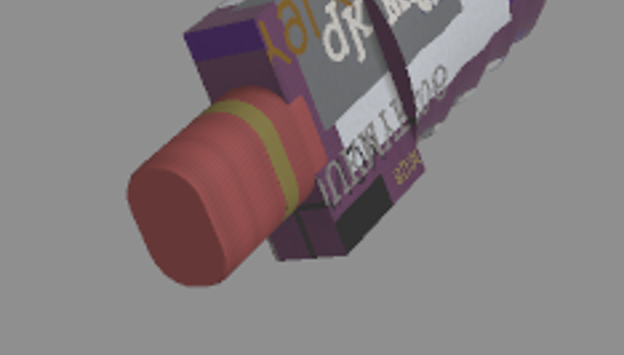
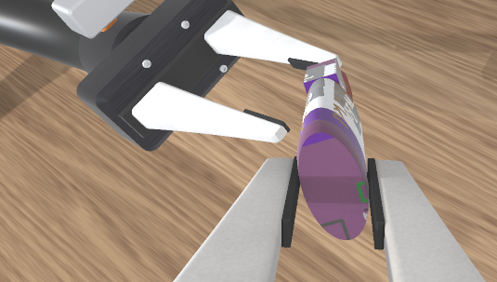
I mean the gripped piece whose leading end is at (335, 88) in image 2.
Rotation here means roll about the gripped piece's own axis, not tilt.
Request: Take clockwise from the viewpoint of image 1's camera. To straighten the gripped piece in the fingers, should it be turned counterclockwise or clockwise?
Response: counterclockwise
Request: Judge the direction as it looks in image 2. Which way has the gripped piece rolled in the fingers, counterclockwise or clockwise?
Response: counterclockwise
